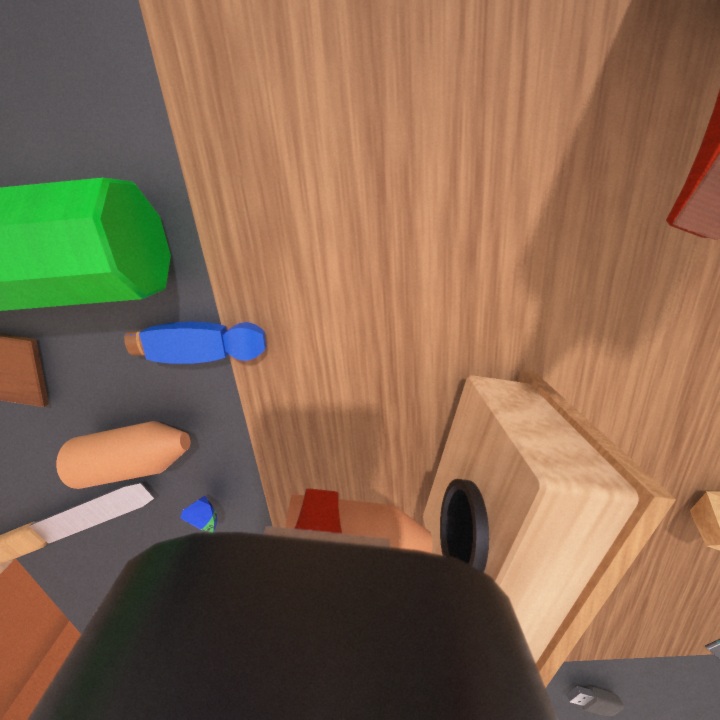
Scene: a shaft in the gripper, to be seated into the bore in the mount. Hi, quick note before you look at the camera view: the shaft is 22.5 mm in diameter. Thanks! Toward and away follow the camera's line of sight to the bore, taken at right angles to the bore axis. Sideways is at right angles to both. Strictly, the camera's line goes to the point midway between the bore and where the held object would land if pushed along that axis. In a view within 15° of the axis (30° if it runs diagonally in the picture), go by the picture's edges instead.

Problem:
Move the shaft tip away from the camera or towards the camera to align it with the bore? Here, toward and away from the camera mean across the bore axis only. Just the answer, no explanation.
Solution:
Towards
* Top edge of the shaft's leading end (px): (429, 531)
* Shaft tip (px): (429, 543)
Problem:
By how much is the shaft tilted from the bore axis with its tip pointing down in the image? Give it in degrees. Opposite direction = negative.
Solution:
-1
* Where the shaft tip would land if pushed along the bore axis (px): (451, 545)
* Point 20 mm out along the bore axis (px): (399, 521)
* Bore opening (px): (455, 528)
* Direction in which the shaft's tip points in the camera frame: [0.99, 0.13, 0.06]
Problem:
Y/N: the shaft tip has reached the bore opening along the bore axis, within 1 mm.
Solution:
No
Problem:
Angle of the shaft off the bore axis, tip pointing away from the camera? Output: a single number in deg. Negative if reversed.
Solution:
0
